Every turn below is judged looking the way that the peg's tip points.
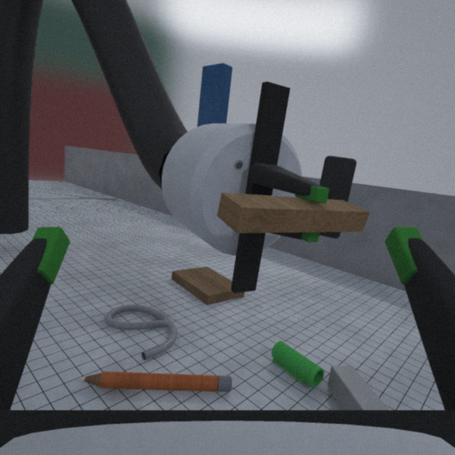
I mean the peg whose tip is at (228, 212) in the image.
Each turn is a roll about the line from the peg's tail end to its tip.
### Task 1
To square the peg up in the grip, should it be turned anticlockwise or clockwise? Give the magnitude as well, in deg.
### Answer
clockwise, 8°
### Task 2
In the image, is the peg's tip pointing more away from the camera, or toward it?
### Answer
toward
